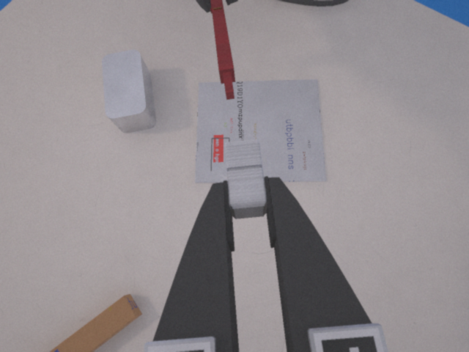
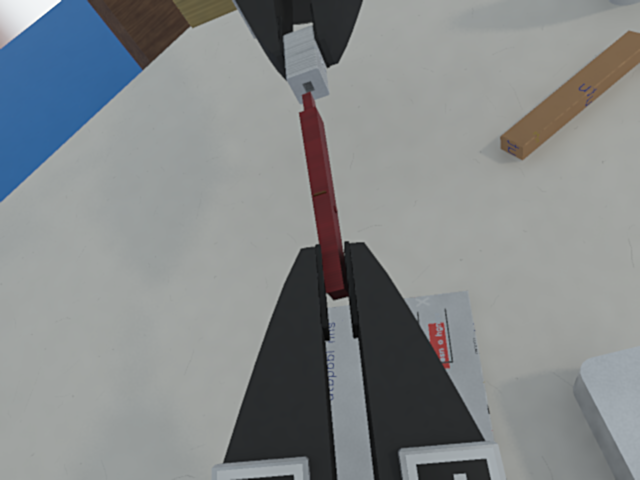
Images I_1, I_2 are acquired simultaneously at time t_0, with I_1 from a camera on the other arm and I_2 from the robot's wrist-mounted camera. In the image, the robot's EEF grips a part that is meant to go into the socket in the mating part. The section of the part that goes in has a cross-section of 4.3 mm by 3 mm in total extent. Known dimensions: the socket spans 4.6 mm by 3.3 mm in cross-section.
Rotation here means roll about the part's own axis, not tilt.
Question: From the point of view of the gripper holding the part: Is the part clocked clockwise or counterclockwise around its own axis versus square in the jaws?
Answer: Counterclockwise

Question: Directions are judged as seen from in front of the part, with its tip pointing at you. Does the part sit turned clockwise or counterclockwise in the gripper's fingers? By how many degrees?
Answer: Clockwise, 15°

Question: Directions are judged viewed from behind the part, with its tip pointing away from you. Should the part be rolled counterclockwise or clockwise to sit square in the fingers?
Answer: Clockwise
